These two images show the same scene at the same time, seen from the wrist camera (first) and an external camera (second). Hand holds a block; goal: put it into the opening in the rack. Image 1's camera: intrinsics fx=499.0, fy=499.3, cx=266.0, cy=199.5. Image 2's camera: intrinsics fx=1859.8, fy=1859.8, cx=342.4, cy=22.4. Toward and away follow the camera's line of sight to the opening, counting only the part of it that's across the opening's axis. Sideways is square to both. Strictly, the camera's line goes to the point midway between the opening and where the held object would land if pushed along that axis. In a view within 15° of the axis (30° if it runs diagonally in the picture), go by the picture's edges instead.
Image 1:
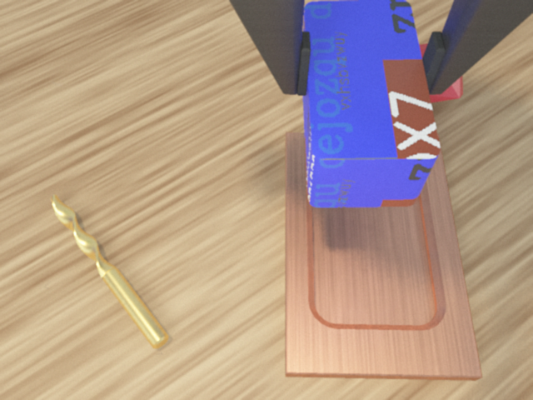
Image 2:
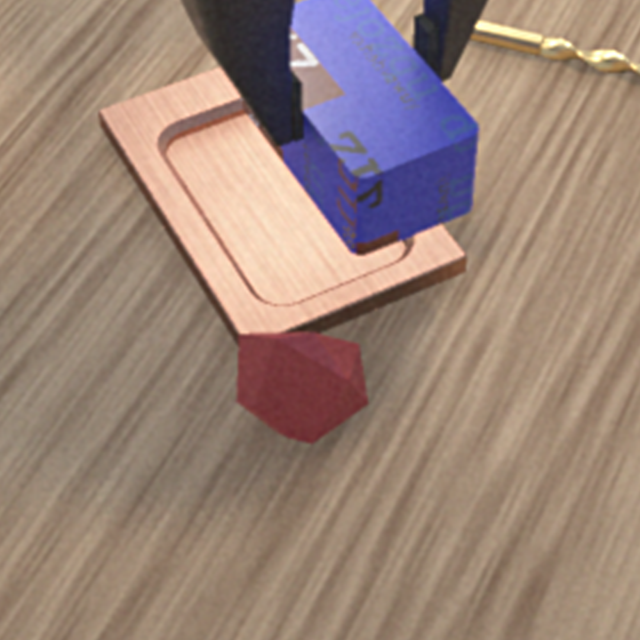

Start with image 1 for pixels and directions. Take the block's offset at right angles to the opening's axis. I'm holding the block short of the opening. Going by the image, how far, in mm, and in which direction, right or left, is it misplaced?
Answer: 13.6 mm, left

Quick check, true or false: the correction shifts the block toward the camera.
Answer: True

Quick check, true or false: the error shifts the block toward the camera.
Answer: False
